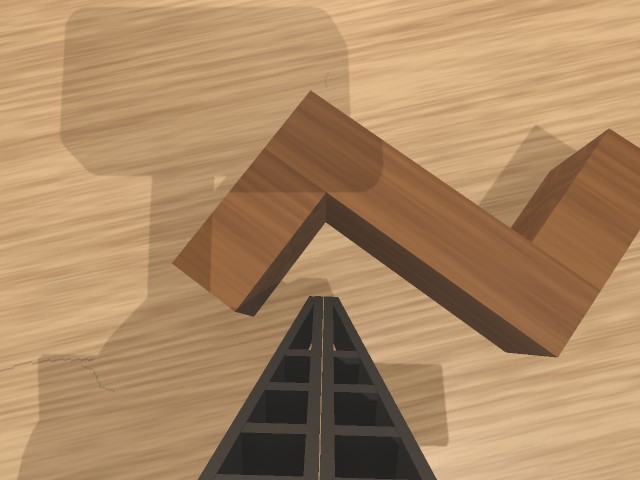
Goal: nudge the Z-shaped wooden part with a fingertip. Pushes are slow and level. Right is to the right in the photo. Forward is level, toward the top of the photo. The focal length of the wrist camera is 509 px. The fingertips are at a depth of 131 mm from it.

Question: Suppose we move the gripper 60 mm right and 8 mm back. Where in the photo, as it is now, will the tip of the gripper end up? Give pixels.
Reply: [559, 343]

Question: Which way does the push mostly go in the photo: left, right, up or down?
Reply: right

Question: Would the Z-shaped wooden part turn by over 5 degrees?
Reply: Yes.
